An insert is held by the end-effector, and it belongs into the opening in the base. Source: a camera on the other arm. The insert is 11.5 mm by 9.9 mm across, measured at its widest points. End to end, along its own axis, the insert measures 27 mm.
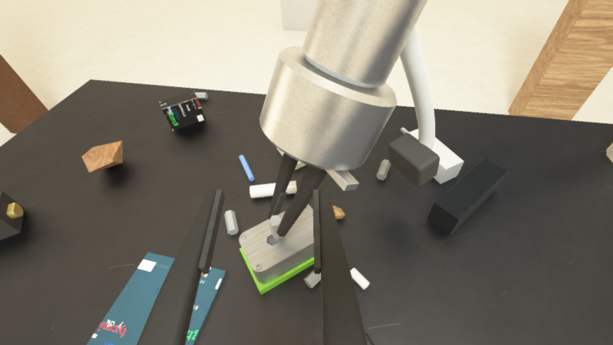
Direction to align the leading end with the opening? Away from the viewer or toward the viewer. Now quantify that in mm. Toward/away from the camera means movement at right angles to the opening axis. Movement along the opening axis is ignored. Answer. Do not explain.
2 mm toward

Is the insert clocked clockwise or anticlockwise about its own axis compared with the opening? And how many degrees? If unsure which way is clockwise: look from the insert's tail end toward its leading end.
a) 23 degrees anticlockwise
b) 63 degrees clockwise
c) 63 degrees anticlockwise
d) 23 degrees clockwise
d

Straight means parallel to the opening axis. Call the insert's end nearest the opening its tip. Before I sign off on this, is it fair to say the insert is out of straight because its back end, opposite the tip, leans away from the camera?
No

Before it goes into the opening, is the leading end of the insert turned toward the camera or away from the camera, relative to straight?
away
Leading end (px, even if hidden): (278, 233)
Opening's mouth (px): (272, 239)
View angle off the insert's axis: 26 degrees
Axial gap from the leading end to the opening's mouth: 5 mm
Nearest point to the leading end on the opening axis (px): (272, 237)
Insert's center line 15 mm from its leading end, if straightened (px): (275, 225)
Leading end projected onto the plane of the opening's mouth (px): (278, 236)
